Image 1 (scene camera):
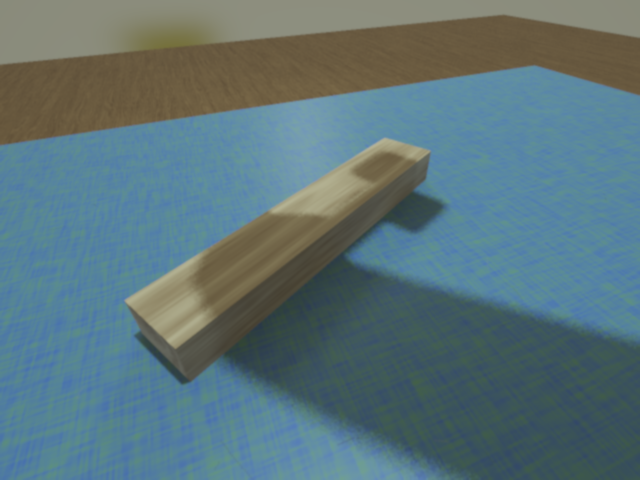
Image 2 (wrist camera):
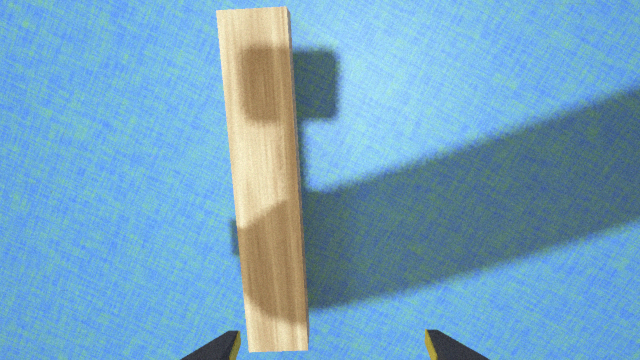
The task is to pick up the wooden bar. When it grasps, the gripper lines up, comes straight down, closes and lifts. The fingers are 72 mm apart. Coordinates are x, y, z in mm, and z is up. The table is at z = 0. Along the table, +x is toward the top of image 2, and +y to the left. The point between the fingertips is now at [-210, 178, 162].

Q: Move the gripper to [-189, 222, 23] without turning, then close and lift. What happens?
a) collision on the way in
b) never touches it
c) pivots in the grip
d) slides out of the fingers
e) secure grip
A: e

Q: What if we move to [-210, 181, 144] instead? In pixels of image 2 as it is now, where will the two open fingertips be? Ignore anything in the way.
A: [243, 313] and [410, 312]

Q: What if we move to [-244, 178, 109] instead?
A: [263, 337] and [399, 336]
